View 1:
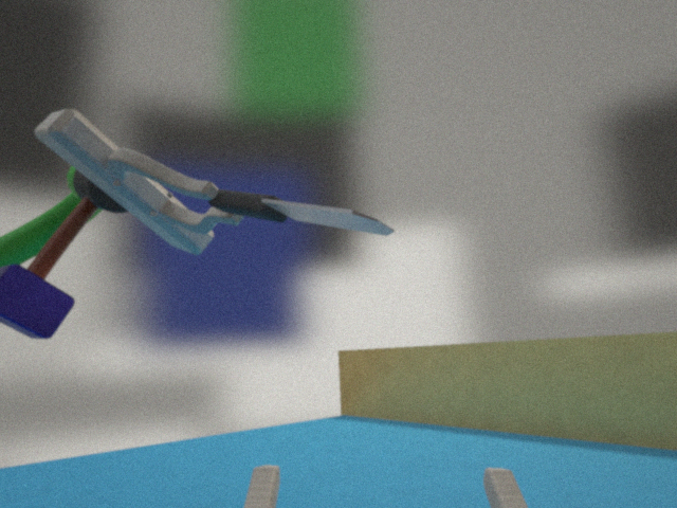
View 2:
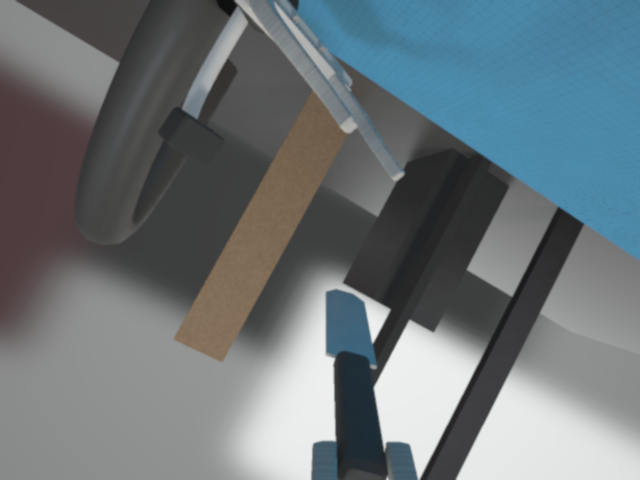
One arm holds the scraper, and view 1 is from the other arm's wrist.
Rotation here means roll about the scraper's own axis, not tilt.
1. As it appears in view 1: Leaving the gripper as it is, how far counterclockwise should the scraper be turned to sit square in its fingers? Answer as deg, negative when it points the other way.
-17

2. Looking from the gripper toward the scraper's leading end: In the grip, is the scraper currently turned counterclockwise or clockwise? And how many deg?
17° clockwise

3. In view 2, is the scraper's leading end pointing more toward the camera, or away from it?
away

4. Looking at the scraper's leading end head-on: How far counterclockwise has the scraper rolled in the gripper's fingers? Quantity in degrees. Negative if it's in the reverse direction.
+17

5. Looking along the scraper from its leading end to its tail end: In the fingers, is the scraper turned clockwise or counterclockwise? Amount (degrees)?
17° counterclockwise
